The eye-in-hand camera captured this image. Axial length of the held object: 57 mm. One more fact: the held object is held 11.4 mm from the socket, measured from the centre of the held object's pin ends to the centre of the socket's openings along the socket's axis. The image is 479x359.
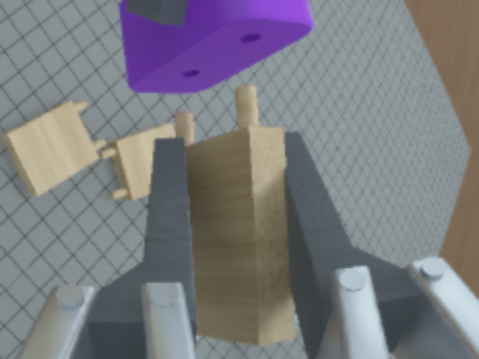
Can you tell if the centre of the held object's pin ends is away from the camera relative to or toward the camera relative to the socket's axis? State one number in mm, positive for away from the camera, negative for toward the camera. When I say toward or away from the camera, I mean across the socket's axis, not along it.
-1.9
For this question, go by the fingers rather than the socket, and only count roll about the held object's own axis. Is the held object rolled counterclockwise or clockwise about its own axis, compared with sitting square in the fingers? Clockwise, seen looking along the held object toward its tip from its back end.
Clockwise
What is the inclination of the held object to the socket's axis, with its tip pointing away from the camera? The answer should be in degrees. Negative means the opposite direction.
1
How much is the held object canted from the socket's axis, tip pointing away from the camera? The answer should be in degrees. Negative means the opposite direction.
1
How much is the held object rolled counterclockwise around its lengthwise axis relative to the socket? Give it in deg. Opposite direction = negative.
1
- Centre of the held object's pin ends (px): (212,100)
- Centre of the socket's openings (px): (217,57)
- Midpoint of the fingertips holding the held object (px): (227,165)
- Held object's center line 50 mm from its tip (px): (220,307)
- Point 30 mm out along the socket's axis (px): (237,173)
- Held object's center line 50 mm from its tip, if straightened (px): (243,304)
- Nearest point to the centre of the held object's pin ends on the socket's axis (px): (225,100)
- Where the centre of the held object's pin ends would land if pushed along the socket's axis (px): (204,57)
